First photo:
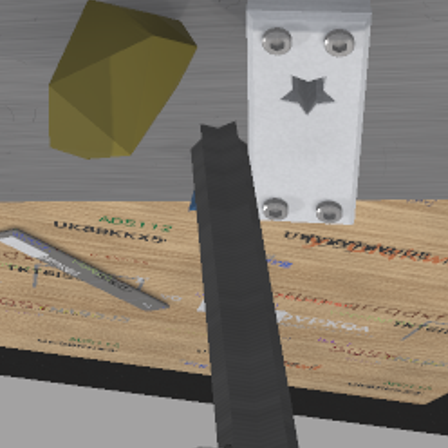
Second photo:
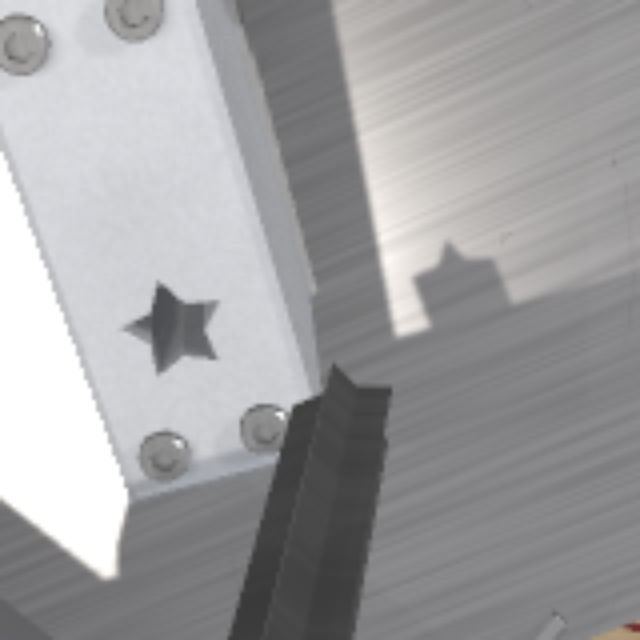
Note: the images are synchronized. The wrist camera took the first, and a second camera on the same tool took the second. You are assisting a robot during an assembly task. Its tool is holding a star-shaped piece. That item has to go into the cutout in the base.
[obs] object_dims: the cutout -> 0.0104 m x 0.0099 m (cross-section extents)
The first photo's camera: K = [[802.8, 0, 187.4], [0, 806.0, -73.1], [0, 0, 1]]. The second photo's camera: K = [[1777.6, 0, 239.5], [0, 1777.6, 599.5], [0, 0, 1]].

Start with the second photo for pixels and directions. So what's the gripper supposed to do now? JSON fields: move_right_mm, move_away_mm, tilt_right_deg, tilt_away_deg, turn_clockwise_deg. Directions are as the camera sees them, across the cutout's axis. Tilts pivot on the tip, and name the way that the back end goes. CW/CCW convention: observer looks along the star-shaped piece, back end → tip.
{"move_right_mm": -16.3, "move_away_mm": -1.5, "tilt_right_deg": 10, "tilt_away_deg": -2, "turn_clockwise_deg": 0}

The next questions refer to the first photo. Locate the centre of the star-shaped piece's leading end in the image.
(218, 138)

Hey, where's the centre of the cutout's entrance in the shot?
(307, 94)

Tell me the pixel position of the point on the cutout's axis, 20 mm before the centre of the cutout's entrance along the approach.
(310, 177)

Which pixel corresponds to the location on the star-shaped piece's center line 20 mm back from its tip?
(231, 239)

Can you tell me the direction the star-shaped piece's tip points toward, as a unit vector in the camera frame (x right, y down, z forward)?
[-0.07, -0.52, 0.85]

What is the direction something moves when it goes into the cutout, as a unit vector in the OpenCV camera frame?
[0.10, -0.51, 0.85]

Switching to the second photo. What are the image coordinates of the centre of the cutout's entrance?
(174, 330)

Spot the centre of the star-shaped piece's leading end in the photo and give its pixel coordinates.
(346, 409)

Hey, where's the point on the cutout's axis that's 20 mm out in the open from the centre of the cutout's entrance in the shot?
(170, 417)

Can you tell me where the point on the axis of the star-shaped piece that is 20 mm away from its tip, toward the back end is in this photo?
(322, 519)

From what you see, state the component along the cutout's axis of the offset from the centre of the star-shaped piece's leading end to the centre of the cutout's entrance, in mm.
17

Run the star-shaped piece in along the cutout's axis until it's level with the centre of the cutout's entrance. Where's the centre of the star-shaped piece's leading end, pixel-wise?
(335, 335)

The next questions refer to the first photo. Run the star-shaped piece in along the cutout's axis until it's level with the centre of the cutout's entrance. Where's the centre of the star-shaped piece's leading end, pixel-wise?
(225, 70)
